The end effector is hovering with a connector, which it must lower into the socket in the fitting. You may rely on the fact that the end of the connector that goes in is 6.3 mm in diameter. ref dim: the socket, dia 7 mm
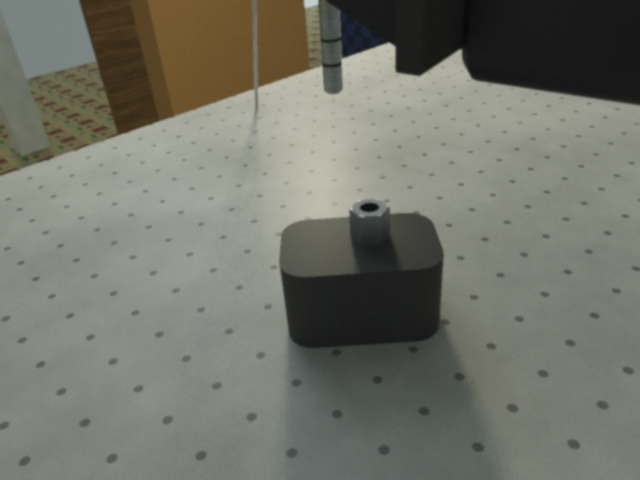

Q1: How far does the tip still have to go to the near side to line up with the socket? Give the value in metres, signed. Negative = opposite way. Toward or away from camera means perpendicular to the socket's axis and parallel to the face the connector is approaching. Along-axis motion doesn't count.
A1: 0.0068
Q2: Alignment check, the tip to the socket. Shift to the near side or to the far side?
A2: Near side
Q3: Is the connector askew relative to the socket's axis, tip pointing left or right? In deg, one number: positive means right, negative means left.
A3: -0.3
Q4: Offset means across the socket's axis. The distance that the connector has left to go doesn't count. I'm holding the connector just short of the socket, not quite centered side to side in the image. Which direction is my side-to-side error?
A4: Leftward.
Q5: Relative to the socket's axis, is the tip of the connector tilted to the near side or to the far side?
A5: Far side
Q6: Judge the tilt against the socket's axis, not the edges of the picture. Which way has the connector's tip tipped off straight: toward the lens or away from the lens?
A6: Away from the lens, by 2.5°.
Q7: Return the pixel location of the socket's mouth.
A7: (369, 207)
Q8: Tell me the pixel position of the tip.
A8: (333, 92)
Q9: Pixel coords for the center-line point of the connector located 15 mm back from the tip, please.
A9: (330, 44)
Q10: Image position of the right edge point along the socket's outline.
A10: (379, 207)
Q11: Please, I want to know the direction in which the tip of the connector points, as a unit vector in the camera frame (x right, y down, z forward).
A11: [0.07, 0.81, 0.59]
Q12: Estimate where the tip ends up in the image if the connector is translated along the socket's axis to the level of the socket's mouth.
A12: (339, 199)
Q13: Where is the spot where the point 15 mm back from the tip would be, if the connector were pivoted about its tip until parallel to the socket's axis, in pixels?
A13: (330, 44)
